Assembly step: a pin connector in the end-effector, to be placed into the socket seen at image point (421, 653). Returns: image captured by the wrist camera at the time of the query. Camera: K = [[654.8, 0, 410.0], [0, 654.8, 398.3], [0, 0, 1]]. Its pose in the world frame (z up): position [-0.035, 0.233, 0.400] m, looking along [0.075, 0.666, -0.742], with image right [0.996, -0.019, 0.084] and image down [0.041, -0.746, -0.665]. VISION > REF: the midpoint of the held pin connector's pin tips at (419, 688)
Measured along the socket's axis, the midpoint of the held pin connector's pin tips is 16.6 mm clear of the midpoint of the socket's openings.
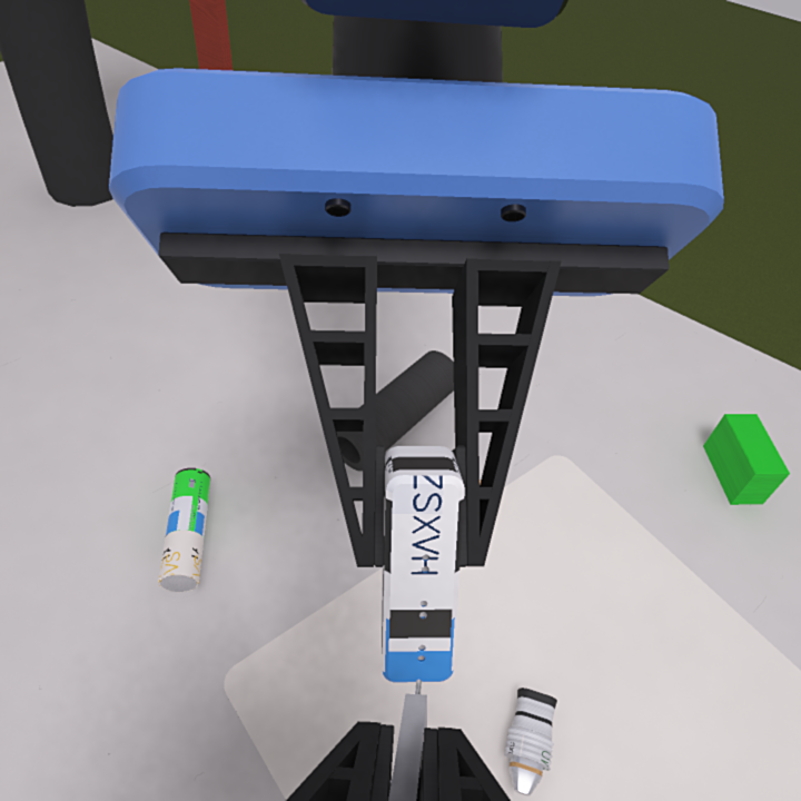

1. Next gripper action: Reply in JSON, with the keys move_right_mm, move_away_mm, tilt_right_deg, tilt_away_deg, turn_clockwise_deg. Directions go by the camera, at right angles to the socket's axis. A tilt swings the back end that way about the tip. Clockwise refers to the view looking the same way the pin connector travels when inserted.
{"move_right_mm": 1.2, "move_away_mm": 6.2, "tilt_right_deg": 8, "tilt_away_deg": 9, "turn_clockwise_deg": 2}

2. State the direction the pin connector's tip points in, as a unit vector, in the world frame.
[0.16, 0.77, -0.62]

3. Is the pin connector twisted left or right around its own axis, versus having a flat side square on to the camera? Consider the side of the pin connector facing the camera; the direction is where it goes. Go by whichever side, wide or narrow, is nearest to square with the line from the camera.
Left
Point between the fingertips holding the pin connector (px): (406, 775)
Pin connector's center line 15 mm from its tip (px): (411, 748)
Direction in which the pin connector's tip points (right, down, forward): [0.09, -0.16, 0.98]
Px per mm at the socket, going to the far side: 4.2
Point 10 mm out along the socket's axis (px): (425, 689)
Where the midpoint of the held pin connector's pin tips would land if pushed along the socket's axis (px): (413, 628)
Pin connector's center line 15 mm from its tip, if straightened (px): (426, 760)
